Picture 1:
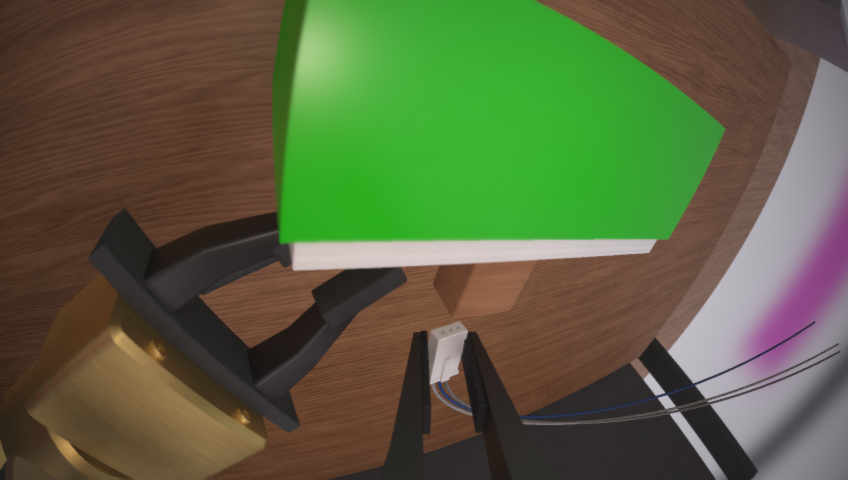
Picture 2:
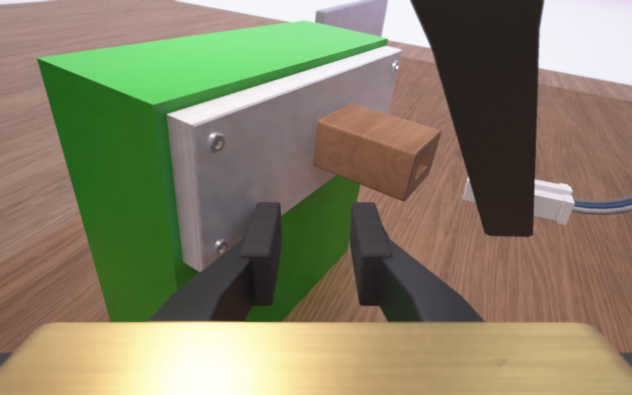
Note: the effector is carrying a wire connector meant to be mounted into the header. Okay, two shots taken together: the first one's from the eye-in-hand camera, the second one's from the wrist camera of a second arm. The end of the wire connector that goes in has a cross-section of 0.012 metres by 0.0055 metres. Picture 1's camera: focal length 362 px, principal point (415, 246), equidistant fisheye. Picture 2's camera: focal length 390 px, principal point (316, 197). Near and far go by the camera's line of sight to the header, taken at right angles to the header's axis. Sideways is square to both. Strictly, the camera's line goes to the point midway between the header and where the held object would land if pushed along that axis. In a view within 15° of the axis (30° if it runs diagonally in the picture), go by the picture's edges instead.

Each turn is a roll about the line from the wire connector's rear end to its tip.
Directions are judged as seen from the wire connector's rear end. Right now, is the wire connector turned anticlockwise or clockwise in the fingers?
Clockwise
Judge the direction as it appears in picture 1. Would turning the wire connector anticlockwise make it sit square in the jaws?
No
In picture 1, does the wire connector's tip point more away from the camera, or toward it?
Toward
